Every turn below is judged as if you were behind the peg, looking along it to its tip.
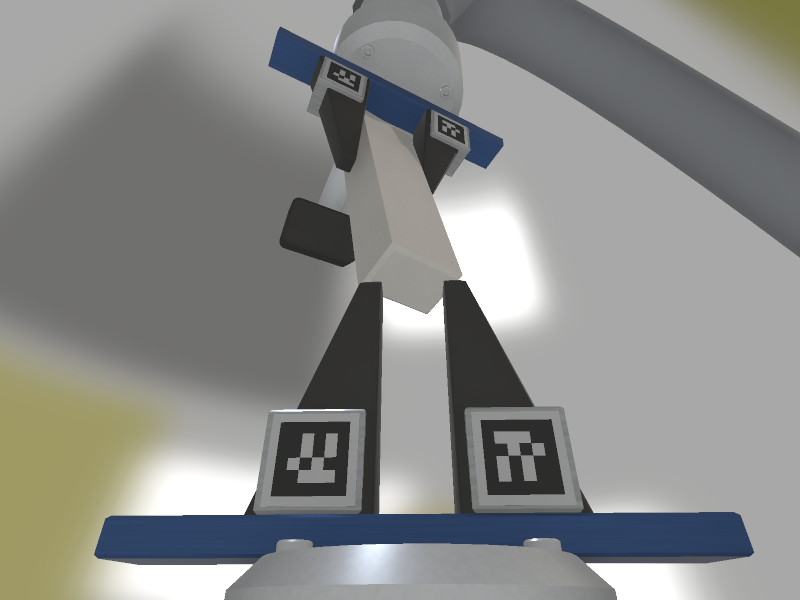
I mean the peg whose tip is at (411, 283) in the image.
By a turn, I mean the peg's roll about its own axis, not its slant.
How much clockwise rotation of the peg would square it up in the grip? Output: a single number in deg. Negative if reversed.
8
